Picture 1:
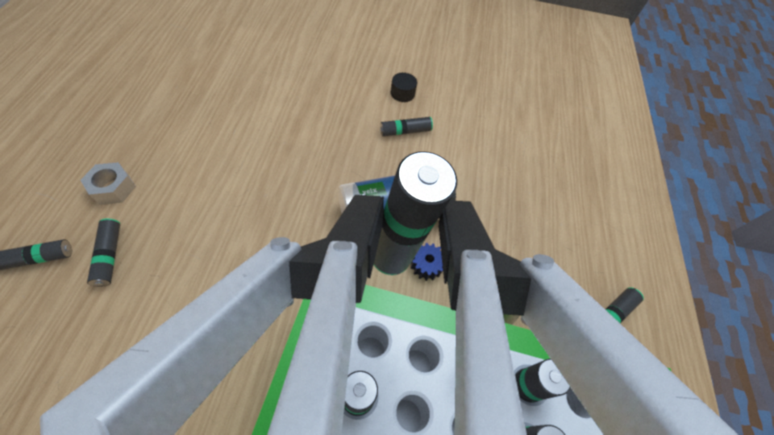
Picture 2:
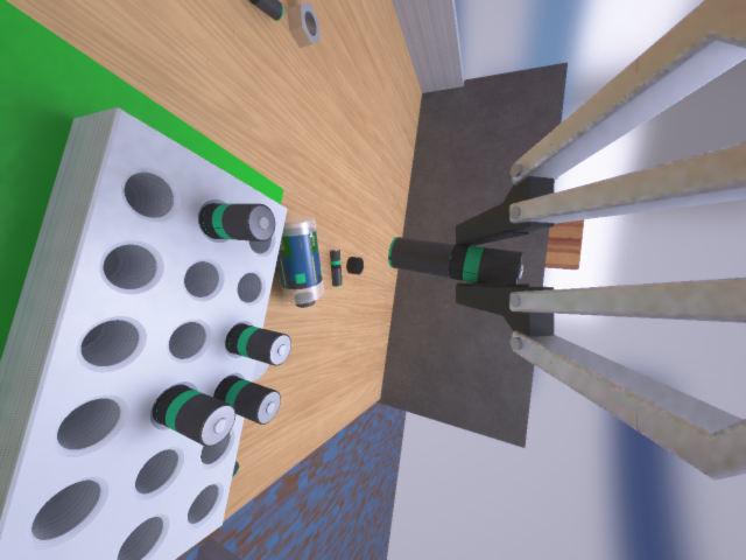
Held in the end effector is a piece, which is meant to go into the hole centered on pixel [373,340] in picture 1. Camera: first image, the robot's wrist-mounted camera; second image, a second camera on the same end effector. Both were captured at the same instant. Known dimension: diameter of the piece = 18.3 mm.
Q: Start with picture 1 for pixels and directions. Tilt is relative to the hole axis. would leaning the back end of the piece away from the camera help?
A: yes
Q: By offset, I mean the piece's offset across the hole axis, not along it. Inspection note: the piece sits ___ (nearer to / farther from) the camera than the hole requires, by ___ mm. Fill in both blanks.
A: Farther from, 18 mm
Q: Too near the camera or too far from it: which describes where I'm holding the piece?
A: Too far from it.
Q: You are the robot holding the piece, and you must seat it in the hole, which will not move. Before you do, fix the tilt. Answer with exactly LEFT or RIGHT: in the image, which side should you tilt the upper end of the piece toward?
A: LEFT
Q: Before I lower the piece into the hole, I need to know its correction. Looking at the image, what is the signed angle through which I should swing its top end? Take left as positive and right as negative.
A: 5°
